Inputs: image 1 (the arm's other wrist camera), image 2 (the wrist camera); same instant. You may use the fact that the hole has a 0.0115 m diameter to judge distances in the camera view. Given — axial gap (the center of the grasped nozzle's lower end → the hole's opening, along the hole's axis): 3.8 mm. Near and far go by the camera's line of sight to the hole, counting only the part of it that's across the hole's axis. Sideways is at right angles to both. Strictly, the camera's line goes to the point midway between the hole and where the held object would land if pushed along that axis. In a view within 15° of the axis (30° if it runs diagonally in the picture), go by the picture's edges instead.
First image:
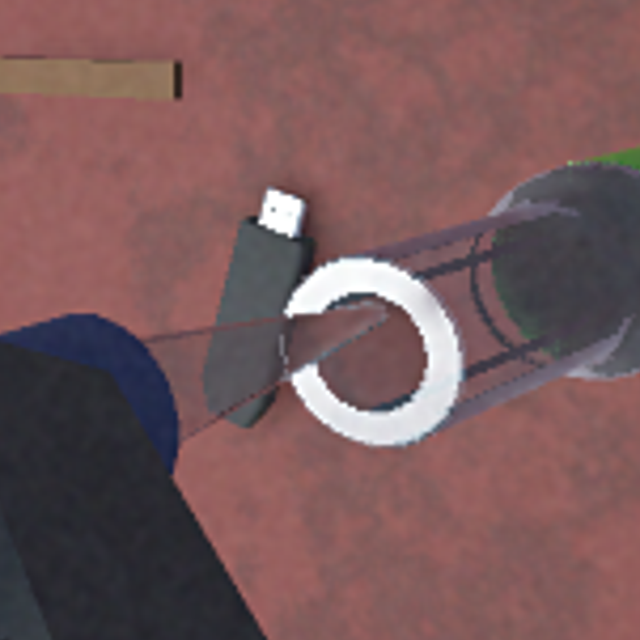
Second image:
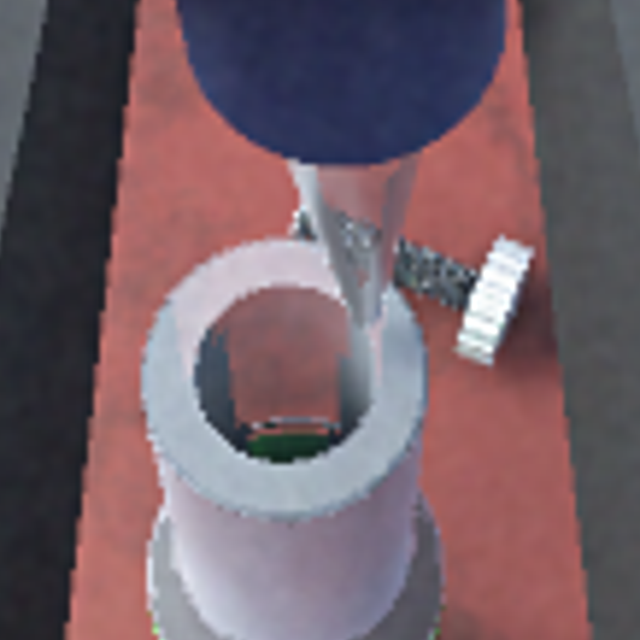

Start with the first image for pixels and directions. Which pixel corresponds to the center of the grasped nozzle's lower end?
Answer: [377, 313]

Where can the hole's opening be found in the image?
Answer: [367, 352]

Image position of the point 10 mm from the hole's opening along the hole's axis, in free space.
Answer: [311, 373]

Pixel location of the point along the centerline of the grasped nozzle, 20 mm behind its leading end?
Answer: [248, 358]

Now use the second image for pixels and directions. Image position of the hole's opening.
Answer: [285, 371]

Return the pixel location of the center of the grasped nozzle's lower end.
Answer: [365, 312]

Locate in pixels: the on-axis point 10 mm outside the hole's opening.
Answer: [282, 316]

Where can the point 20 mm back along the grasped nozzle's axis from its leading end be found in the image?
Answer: [356, 184]

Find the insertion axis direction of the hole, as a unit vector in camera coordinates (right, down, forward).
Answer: [0.00, 0.53, 0.85]

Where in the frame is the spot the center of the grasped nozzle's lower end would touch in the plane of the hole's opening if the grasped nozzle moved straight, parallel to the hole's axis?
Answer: [364, 333]

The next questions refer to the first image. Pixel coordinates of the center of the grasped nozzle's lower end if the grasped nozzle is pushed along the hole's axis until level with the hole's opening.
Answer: [397, 306]

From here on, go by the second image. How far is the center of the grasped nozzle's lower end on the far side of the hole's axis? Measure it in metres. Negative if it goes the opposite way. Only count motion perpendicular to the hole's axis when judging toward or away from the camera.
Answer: 0.0025

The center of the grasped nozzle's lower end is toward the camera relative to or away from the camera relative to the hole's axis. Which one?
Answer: Away

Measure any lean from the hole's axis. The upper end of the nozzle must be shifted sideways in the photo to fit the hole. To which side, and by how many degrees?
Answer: Right, 2°

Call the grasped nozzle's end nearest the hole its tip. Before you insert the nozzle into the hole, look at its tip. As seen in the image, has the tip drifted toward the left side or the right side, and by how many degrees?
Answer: The right side, 2 degrees

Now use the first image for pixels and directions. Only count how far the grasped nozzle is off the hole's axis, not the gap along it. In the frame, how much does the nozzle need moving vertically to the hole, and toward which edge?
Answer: 3.0 mm, toward the bottom edge
